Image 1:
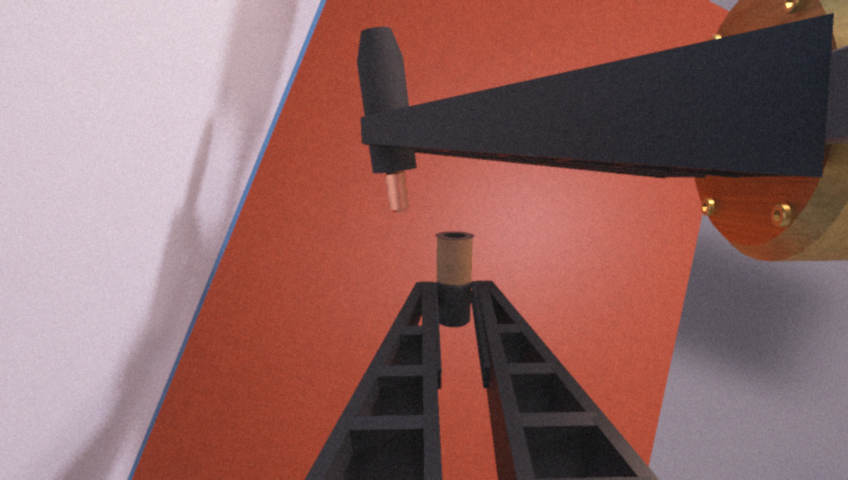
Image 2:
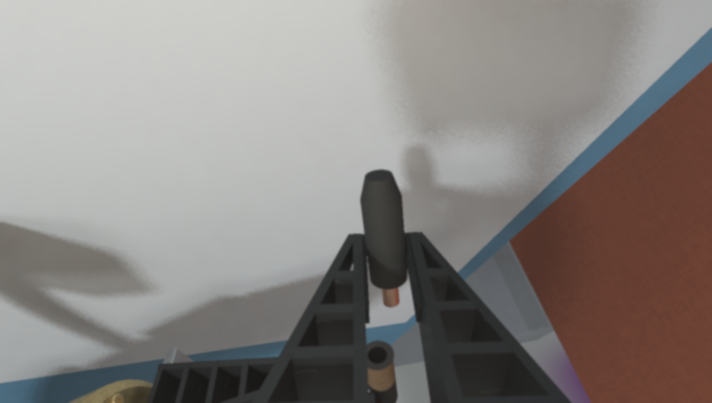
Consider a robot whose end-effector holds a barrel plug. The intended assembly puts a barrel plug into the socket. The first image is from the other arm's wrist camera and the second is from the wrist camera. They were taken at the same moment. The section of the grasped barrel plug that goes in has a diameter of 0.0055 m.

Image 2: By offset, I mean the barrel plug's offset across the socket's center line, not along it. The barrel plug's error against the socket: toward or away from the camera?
Away
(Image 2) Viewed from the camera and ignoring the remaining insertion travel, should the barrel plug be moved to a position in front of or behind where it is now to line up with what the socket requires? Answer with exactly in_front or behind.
in_front
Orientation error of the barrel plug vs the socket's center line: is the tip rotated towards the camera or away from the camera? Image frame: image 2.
towards
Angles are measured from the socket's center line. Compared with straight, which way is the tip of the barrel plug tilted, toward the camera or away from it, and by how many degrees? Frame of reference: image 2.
Toward the camera, 7°
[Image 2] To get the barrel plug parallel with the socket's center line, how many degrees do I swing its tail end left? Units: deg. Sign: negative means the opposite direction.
1
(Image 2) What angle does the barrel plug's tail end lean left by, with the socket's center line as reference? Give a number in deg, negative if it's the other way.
-1
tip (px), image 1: (400, 211)
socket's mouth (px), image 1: (454, 235)
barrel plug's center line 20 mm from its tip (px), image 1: (390, 136)
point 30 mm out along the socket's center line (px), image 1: (457, 116)
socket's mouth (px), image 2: (377, 355)
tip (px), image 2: (391, 303)
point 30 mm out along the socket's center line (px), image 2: (366, 288)
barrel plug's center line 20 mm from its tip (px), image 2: (386, 253)
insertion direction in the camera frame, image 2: [0.13, 0.80, 0.59]
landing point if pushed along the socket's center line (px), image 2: (392, 313)
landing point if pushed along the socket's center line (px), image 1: (400, 229)
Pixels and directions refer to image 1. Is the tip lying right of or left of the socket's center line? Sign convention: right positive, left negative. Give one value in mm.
-14.6
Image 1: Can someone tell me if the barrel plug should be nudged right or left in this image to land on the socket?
It should be nudged right.
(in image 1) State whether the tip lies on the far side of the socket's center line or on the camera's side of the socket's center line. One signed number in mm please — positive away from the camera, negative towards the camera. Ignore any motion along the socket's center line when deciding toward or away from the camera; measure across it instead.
7.1
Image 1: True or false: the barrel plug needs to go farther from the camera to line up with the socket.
False
